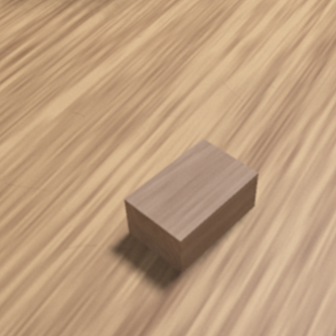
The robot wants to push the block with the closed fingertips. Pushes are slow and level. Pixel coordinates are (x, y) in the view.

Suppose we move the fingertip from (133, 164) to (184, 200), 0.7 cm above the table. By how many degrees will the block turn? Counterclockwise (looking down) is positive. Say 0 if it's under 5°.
0

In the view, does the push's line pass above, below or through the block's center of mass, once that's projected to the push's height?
Through it

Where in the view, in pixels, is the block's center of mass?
(193, 202)
